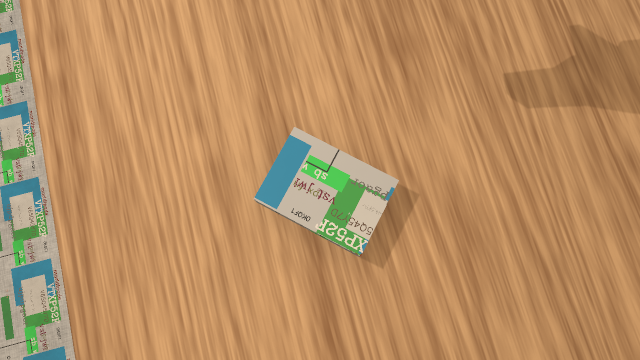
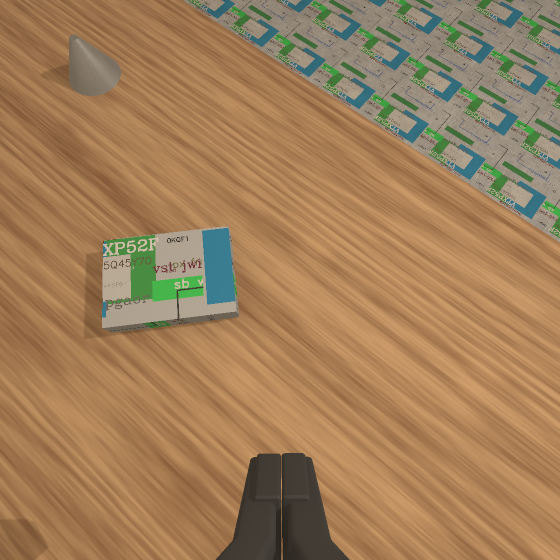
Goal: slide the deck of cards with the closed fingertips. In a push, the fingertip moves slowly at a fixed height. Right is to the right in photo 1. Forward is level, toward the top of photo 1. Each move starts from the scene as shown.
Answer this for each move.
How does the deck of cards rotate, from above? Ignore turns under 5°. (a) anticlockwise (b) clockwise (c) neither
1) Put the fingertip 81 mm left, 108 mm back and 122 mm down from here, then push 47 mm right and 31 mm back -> a
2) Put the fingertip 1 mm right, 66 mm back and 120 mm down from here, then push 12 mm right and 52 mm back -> b
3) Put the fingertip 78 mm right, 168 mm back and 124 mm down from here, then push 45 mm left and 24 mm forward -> c
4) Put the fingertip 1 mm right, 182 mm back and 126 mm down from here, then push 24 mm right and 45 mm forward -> a
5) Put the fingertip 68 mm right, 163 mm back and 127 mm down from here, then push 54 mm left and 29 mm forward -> c
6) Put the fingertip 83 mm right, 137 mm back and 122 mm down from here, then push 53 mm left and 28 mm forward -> a
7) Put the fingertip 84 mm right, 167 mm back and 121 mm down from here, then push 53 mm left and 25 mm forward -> c
